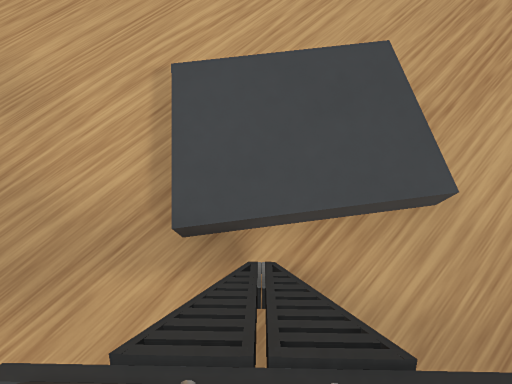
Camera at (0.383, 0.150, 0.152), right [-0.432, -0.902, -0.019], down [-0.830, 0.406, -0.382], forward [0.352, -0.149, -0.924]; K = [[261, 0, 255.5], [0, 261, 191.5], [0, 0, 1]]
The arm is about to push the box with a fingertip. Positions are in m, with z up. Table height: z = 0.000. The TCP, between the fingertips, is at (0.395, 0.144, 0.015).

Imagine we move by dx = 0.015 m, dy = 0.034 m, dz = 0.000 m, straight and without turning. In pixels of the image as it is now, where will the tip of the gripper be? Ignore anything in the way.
(187, 274)

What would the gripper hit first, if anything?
Nothing
